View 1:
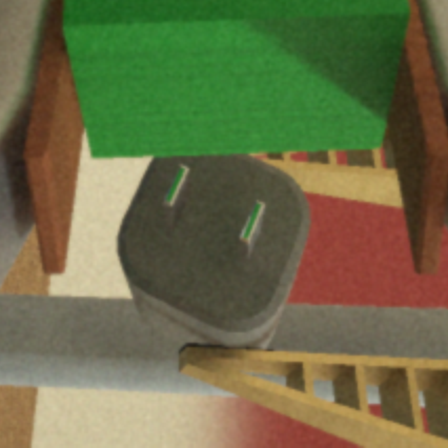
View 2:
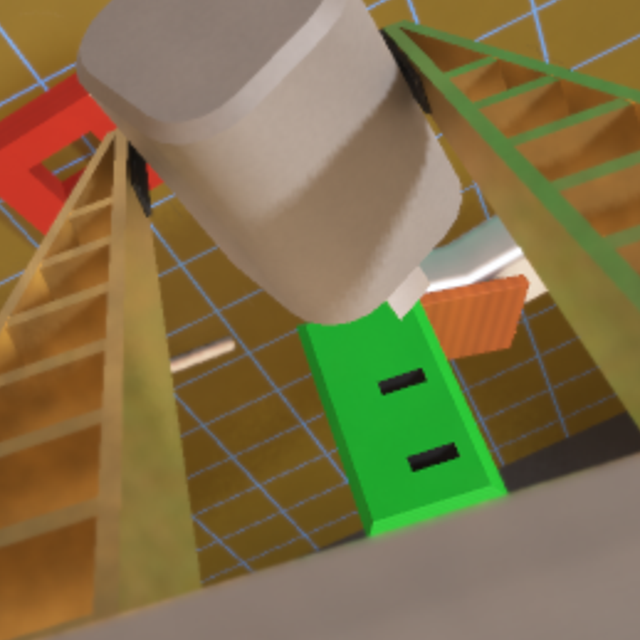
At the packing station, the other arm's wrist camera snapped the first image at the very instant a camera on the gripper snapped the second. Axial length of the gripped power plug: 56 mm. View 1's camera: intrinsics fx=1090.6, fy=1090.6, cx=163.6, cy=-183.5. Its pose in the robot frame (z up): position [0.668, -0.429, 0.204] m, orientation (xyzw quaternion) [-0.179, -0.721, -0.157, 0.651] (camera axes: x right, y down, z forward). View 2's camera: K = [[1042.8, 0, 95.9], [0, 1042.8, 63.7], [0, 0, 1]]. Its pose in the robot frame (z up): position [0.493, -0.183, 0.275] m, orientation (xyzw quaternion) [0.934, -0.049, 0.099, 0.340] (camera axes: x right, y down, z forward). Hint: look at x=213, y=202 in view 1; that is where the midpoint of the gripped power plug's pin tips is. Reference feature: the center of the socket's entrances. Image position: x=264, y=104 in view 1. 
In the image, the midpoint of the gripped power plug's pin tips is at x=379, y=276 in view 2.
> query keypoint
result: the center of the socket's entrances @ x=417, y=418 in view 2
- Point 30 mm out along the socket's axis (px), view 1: x=260, y=197
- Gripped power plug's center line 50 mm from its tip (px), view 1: x=214, y=269
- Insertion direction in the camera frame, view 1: [-0.05, -0.67, -0.74]
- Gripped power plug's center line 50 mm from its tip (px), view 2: x=223, y=51
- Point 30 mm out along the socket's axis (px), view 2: x=378, y=311
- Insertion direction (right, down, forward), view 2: [0.36, 0.68, 0.63]
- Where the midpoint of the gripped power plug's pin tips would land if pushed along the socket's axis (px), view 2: x=412, y=372
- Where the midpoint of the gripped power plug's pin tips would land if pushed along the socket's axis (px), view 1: x=211, y=119
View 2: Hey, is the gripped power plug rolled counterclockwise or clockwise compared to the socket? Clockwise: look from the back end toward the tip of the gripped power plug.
Counterclockwise
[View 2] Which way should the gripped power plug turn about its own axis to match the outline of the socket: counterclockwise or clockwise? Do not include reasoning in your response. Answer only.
Clockwise
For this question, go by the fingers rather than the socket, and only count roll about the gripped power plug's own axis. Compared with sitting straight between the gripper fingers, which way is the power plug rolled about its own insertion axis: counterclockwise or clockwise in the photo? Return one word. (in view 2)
counterclockwise
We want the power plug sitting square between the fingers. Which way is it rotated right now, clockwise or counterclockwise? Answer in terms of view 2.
Right now it's rotated counterclockwise, by 27°.
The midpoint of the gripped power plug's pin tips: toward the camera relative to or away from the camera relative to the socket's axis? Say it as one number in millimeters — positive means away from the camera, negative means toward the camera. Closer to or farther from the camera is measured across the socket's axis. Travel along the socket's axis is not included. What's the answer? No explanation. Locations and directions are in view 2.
7.4
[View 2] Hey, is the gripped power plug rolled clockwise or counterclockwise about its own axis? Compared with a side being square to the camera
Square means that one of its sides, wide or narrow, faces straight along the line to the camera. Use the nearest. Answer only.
Counterclockwise
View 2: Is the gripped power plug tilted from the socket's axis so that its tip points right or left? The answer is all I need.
Right
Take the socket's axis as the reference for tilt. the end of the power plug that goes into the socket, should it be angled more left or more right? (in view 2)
left
